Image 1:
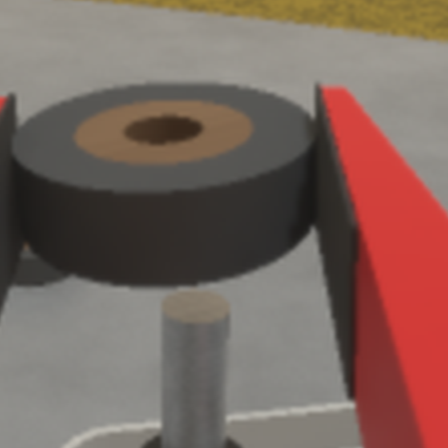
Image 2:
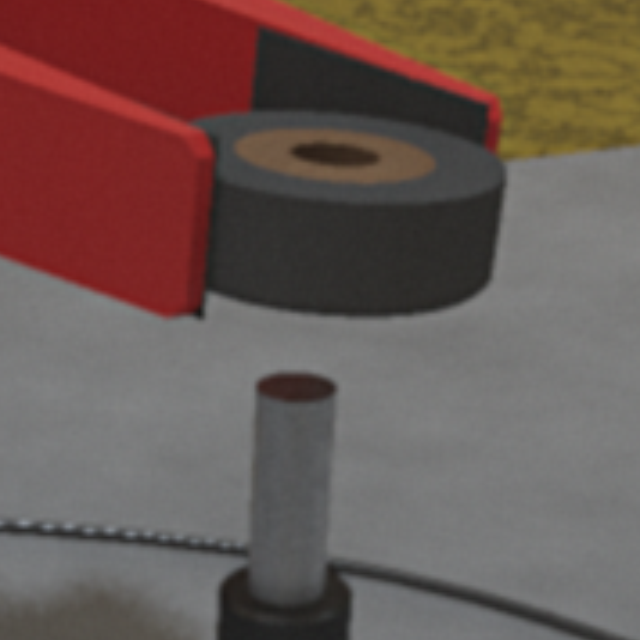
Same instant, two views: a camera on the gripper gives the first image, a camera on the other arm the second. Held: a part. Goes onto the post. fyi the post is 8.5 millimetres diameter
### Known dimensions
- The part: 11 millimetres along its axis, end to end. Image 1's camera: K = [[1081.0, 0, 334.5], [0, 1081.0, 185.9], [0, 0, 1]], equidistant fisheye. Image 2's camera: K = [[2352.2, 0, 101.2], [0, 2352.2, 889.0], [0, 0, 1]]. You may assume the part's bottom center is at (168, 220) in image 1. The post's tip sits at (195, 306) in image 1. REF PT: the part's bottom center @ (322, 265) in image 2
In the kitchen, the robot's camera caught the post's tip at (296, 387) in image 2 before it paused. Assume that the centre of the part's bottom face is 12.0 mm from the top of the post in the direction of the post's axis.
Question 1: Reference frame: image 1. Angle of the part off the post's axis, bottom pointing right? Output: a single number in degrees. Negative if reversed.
+4
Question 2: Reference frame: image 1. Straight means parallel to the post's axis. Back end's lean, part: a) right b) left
b
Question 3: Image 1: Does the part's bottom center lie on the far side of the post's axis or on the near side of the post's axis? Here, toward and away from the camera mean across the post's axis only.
Near side
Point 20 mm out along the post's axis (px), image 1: (200, 153)
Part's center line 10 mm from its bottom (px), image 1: (164, 139)
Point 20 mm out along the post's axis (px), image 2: (306, 196)
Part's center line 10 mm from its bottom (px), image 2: (333, 167)
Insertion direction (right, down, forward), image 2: [0.00, 0.83, 0.56]
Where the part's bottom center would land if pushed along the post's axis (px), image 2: (316, 376)
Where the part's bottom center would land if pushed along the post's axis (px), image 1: (167, 309)
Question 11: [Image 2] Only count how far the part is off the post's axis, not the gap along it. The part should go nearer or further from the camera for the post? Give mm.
Nearer, 3 mm.
